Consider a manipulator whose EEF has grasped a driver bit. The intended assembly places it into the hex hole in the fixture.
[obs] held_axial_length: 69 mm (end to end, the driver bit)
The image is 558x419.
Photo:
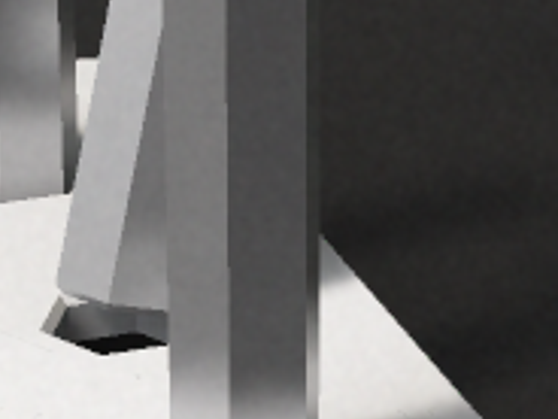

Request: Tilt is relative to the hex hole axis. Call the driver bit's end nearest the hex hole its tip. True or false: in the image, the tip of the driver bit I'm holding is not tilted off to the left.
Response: False
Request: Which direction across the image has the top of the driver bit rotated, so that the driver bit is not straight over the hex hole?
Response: Right
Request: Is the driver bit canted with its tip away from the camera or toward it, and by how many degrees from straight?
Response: Tip toward the camera, 14°
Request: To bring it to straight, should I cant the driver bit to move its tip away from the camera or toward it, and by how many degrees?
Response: Tip away from the camera, 14°
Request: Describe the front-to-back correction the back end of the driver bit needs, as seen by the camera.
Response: Leaning toward the camera
